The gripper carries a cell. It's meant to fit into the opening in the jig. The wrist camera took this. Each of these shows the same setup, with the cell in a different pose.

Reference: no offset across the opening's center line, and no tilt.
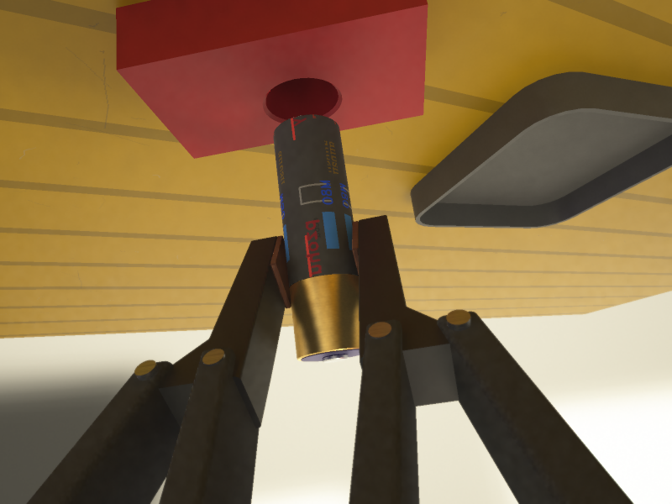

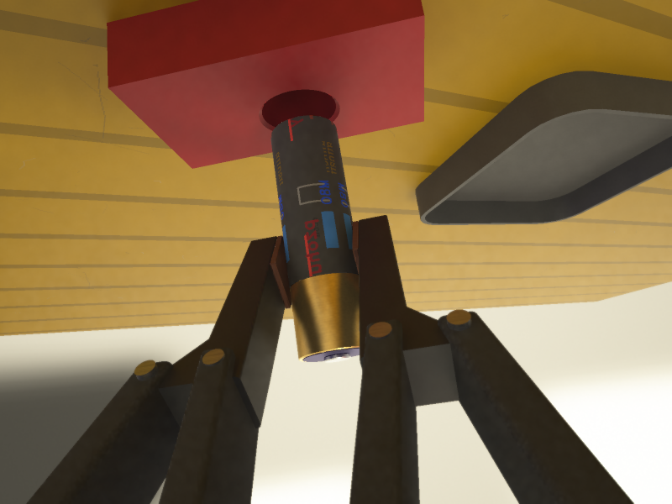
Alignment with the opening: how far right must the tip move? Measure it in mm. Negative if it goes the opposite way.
-0.4
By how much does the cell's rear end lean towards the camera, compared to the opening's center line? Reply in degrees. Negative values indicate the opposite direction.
2

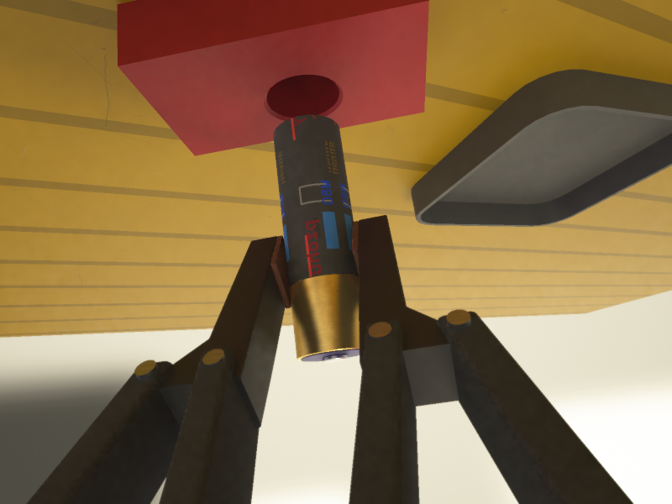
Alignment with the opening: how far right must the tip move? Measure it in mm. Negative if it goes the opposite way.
0.4
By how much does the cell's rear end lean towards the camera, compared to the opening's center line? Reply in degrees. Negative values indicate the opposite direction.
0

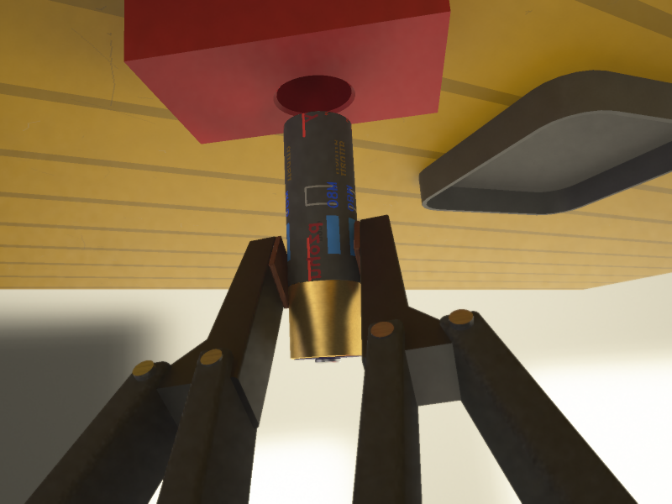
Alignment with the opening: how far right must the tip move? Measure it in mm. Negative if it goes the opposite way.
-0.2
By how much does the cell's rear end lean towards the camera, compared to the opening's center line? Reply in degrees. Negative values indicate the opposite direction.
0

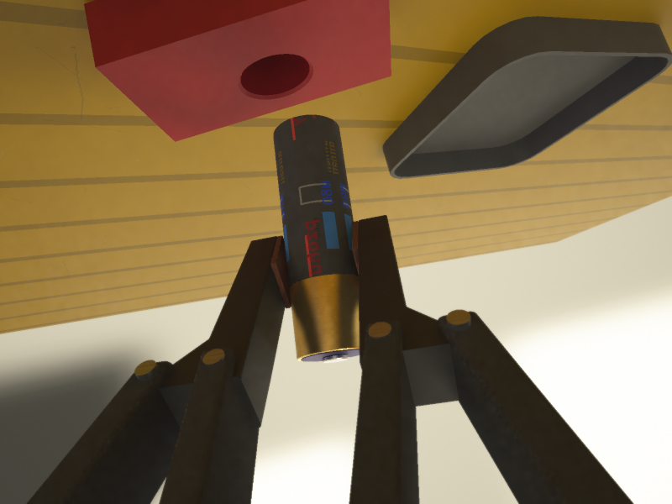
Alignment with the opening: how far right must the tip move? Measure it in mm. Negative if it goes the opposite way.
-4.9
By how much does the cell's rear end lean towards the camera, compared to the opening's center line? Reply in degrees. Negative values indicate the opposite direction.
6

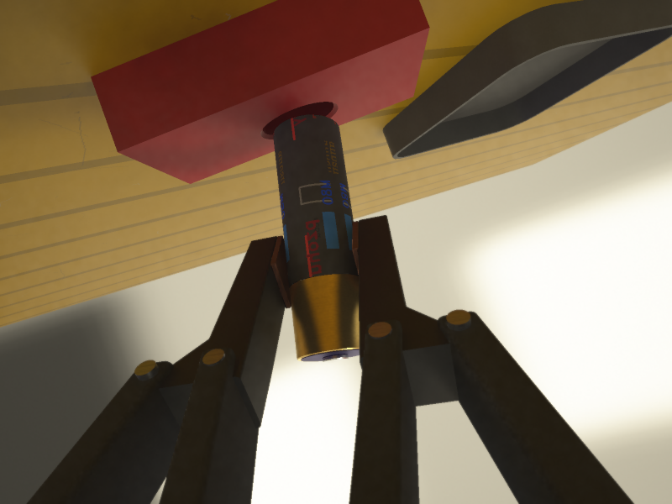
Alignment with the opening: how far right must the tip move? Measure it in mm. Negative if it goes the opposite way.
-0.8
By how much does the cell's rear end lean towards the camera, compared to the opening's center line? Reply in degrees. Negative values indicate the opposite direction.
16

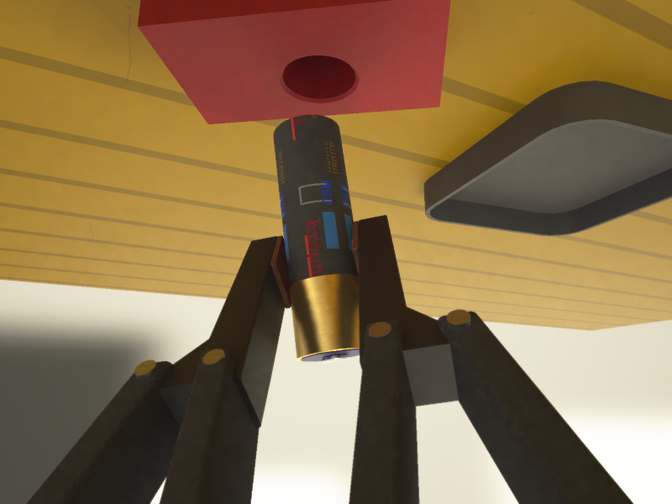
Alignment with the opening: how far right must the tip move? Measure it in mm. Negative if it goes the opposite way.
3.9
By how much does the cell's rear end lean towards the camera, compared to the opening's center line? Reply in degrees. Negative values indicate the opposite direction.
2

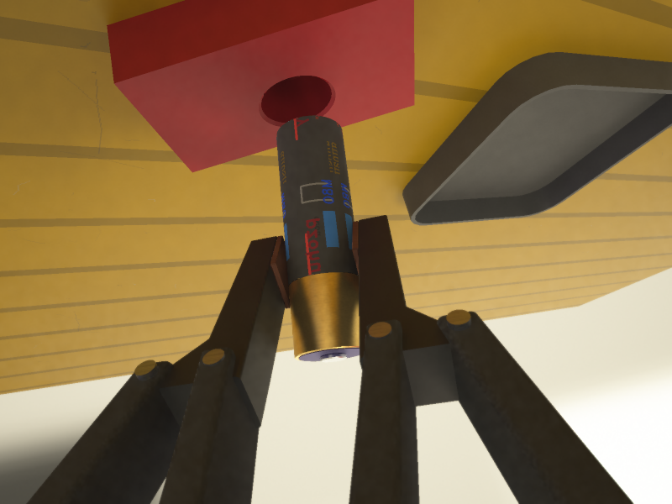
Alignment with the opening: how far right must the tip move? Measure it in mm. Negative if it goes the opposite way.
-1.1
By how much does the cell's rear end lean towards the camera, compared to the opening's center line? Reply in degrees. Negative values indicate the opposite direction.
0
